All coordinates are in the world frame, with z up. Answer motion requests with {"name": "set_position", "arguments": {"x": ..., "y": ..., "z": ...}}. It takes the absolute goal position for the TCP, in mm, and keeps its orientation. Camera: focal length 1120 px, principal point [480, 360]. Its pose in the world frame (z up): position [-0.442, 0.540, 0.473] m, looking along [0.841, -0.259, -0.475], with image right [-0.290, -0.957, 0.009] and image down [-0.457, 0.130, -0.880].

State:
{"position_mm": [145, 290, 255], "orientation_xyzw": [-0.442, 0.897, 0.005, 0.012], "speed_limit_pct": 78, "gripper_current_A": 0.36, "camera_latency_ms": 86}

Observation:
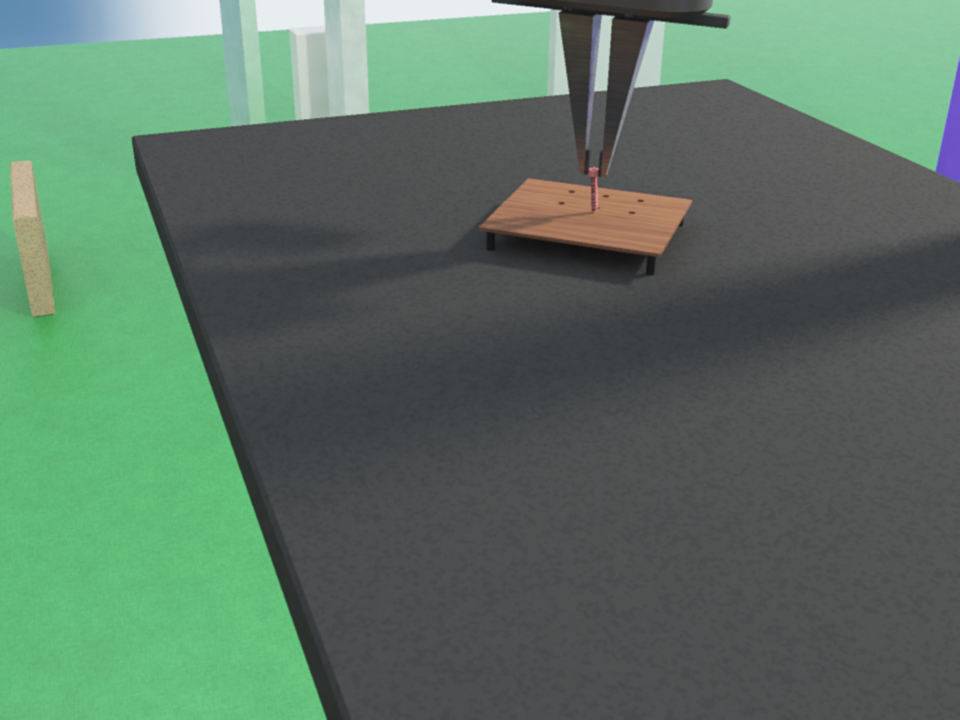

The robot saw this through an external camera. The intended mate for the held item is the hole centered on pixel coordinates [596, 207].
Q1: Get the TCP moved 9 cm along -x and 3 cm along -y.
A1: {"name": "set_position", "arguments": {"x": 55, "y": 260, "z": 255}}
